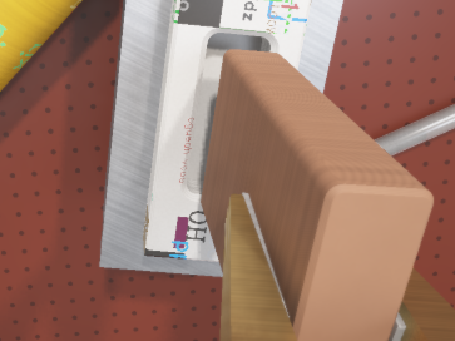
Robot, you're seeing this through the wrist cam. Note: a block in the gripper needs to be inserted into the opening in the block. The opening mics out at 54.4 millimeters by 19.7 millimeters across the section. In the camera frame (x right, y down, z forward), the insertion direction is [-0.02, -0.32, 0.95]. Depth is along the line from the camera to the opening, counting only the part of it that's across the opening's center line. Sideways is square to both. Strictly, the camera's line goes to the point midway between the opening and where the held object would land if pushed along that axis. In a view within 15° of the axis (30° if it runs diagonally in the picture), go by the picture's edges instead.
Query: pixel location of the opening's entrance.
(228, 120)
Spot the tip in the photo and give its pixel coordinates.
(239, 133)
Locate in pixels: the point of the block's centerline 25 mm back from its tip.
(260, 170)
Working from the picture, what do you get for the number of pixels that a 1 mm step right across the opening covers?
3.2
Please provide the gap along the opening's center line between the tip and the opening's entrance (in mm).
7.3 mm
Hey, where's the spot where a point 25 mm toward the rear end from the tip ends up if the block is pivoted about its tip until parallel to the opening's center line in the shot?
(257, 166)
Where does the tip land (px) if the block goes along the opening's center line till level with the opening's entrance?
(234, 125)
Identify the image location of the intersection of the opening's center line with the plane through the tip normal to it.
(232, 128)
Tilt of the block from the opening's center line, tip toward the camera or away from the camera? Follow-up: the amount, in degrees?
toward, 3°
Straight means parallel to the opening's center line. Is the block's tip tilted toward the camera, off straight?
Yes.
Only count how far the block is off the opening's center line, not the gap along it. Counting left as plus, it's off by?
-1.1 mm
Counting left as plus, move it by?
1.1 mm
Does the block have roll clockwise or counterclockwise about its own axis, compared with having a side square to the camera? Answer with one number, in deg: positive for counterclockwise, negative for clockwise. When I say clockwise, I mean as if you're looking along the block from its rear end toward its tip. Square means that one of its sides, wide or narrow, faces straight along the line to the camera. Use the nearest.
-36
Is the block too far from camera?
Yes
